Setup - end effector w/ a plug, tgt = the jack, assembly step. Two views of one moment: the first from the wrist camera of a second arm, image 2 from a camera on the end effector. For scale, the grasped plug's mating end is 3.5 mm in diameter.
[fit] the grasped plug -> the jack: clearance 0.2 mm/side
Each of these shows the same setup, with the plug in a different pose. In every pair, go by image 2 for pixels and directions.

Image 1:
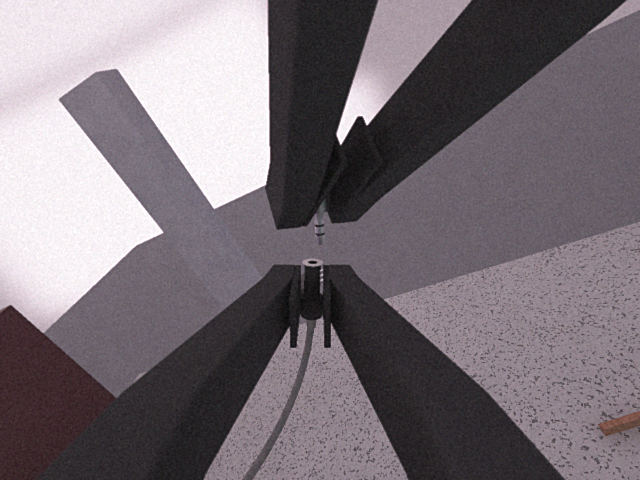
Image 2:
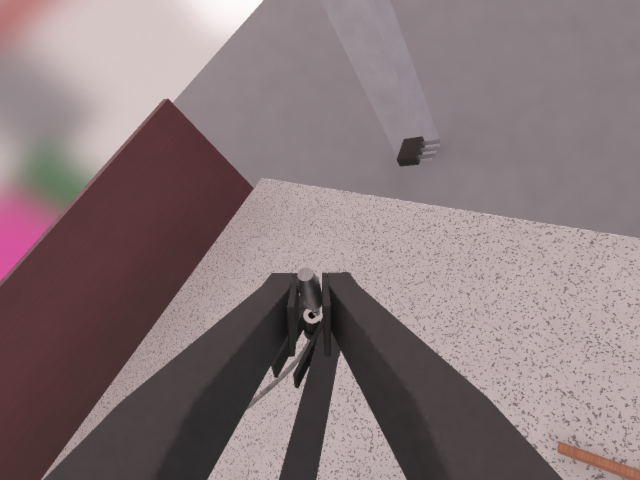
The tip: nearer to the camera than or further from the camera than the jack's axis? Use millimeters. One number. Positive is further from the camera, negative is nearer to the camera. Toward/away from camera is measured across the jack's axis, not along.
-2.3

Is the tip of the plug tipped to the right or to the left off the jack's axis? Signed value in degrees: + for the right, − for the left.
6.4

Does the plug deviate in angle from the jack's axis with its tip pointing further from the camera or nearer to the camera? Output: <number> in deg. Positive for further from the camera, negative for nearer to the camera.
0.0

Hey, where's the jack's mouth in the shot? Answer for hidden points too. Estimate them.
[312, 315]

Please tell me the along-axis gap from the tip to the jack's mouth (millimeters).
8.2 mm

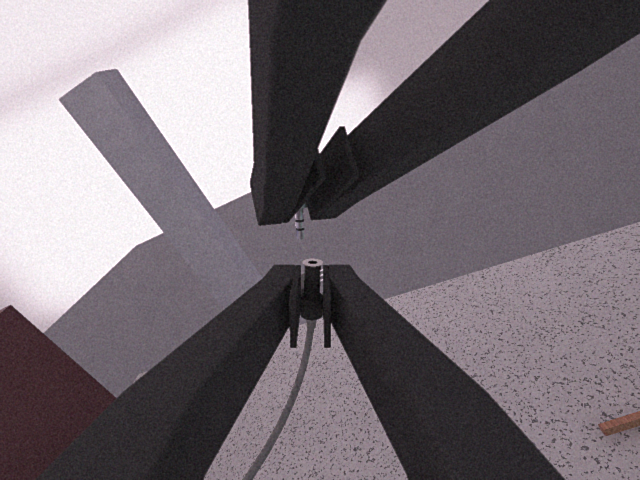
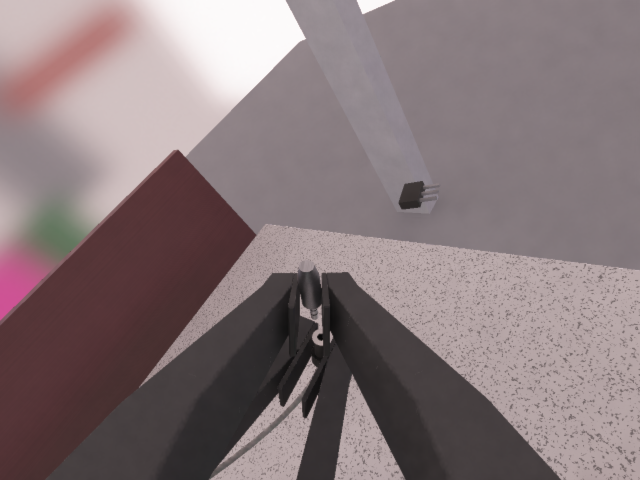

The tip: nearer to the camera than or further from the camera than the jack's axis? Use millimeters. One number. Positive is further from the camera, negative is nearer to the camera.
5.6

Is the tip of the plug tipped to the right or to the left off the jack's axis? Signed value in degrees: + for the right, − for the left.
4.3

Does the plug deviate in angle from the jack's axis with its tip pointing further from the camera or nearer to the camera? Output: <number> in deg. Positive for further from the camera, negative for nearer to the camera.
0.3

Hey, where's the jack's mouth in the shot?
[321, 337]

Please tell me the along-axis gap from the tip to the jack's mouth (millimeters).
8.5 mm
